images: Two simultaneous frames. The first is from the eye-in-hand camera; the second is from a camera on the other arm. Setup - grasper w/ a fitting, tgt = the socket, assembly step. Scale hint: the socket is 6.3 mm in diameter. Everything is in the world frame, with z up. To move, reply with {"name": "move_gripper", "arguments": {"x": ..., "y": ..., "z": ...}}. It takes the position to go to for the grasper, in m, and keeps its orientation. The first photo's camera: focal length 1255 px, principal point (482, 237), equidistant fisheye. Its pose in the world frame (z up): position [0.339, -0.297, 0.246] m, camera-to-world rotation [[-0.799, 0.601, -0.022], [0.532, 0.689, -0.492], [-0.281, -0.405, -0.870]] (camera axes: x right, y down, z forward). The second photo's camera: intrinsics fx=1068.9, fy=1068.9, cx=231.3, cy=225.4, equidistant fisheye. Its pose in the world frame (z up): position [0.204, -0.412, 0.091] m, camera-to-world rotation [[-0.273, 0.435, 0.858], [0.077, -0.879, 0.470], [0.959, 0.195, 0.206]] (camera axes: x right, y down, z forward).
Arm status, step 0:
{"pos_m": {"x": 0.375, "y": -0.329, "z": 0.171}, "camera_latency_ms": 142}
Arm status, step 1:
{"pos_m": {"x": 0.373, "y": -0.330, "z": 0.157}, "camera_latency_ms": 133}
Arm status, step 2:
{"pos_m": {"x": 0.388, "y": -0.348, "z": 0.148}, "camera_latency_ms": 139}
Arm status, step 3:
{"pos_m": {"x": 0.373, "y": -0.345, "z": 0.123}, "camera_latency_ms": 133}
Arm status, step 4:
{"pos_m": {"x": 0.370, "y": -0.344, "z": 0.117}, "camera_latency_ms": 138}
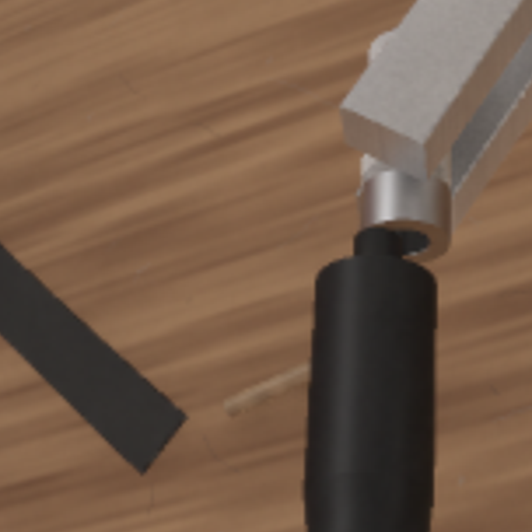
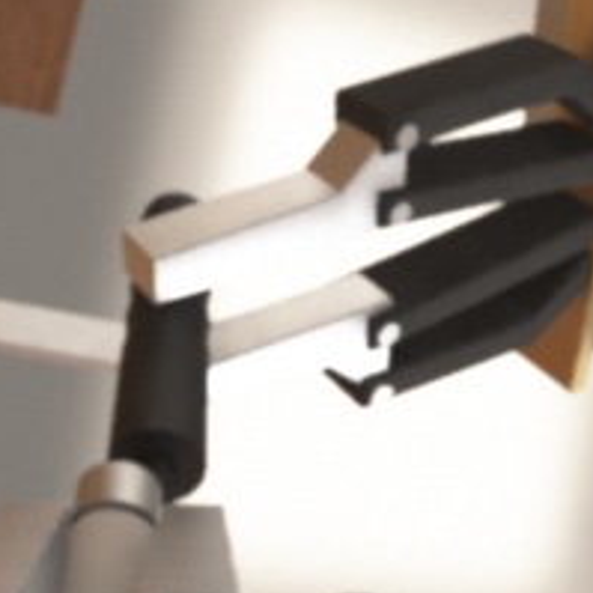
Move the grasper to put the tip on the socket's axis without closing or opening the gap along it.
{"name": "move_gripper", "arguments": {"x": 0.369, "y": -0.343, "z": 0.112}}

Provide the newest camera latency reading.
138 ms

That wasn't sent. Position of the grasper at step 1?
{"x": 0.373, "y": -0.330, "z": 0.157}
